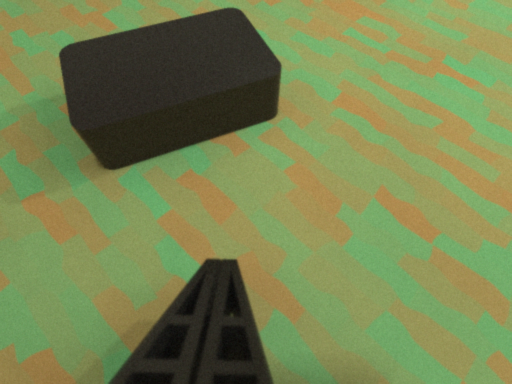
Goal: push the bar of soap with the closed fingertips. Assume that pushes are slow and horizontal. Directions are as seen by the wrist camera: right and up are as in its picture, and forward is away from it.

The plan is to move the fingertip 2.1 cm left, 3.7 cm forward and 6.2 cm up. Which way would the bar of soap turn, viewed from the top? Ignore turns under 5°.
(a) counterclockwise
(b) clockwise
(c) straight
c
